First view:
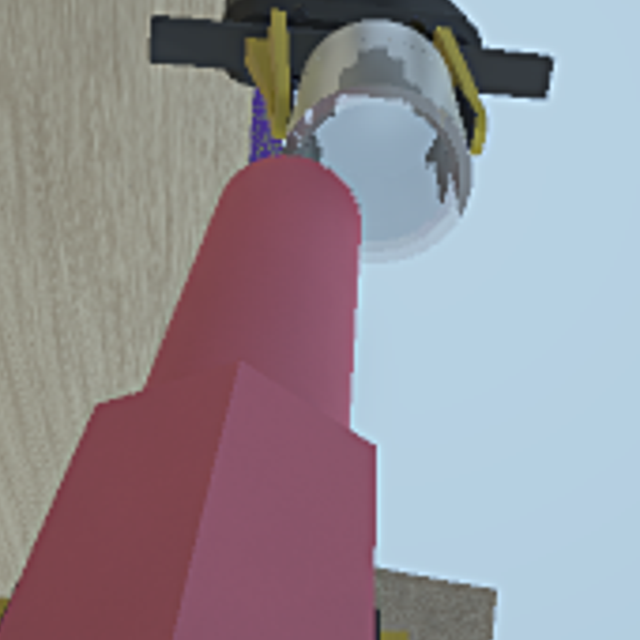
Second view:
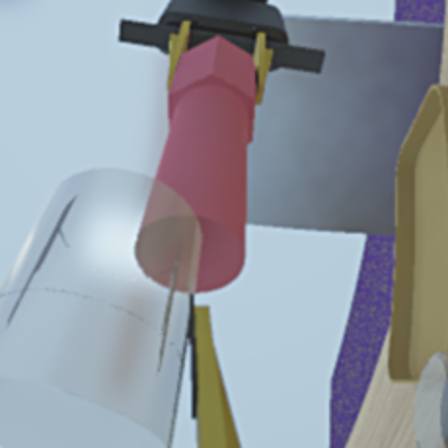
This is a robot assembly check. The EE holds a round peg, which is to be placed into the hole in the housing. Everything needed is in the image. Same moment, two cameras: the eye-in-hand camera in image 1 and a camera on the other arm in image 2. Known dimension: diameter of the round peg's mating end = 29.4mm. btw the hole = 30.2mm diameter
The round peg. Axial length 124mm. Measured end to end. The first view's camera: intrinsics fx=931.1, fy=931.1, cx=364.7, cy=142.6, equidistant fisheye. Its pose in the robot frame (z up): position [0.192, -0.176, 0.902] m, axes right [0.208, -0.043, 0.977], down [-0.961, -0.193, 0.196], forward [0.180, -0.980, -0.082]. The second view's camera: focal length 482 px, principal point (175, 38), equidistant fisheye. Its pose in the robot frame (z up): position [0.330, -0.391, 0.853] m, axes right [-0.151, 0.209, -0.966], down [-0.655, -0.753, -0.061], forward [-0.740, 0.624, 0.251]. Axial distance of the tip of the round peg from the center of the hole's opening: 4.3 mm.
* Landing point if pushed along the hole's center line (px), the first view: (289, 214)
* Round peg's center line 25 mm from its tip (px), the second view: (198, 200)
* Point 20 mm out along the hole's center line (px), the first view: (375, 219)
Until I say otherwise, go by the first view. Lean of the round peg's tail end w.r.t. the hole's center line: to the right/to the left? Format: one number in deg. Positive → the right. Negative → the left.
-1
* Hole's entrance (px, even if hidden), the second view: (121, 232)
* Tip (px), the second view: (189, 257)
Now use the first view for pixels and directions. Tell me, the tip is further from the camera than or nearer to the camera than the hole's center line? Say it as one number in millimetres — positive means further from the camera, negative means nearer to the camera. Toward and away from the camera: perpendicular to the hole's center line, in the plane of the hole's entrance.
+10.2
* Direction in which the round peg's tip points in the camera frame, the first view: [0.02, -0.35, 0.94]
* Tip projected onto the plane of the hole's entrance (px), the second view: (187, 268)
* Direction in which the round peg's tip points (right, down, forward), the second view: [-0.14, 0.32, -0.94]
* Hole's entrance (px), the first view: (375, 177)
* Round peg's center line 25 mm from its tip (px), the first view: (274, 284)
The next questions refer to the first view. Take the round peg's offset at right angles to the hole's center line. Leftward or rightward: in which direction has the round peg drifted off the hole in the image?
Leftward
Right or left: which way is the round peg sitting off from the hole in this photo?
left
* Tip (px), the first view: (288, 223)
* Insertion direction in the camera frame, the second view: [-0.13, 0.32, -0.94]
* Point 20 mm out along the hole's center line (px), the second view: (137, 186)
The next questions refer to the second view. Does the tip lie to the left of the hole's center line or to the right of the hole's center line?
Right
